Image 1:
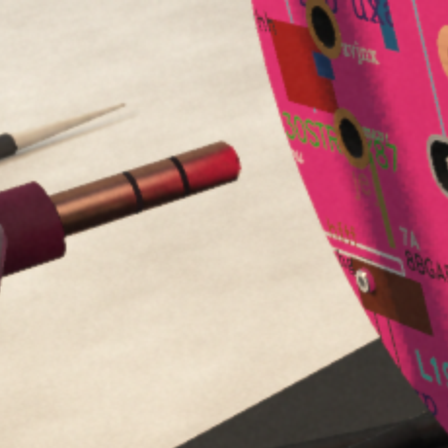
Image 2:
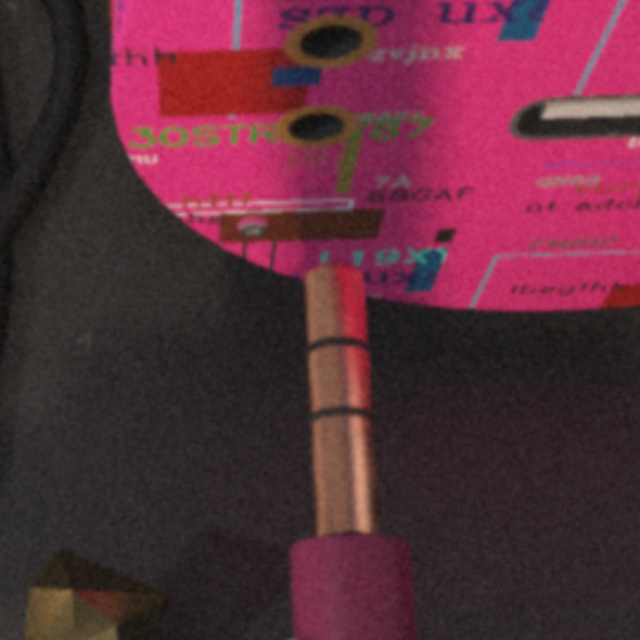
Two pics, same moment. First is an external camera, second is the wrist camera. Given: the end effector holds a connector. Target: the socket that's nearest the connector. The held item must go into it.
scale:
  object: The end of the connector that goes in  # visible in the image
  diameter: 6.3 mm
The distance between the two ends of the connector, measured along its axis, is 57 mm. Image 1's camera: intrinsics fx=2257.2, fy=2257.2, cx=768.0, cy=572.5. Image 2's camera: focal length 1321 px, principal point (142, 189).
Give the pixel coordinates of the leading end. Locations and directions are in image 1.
(233, 159)
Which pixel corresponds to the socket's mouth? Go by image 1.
(351, 138)
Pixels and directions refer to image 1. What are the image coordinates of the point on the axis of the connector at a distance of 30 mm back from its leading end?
(47, 219)
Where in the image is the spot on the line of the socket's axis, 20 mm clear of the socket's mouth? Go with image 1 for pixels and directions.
(239, 181)
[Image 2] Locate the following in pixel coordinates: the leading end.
(332, 270)
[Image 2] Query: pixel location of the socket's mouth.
(316, 127)
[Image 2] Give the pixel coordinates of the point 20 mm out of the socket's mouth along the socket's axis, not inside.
(331, 283)
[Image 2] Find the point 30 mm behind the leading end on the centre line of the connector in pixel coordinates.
(349, 549)
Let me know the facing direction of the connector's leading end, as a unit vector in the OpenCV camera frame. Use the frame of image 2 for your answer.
[0.02, -0.87, 0.49]
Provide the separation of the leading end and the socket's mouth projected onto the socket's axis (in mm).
20 mm
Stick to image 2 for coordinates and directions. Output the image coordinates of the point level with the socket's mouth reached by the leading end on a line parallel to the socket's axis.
(317, 112)
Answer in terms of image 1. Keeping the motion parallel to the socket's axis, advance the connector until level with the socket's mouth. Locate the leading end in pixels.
(345, 117)
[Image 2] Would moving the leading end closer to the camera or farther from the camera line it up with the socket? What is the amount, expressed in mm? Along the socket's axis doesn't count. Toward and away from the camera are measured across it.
Farther, 3 mm
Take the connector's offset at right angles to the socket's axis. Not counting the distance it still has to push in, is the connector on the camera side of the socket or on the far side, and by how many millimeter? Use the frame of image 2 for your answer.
On the camera side, 3 mm.
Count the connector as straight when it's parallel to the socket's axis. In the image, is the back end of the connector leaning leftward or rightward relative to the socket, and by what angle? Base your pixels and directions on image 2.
Leftward, 2°
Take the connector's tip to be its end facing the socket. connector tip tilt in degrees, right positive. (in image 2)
2
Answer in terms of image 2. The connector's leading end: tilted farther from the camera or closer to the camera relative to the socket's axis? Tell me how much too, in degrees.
Farther, 2°
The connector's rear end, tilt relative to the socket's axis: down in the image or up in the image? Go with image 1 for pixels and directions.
Up
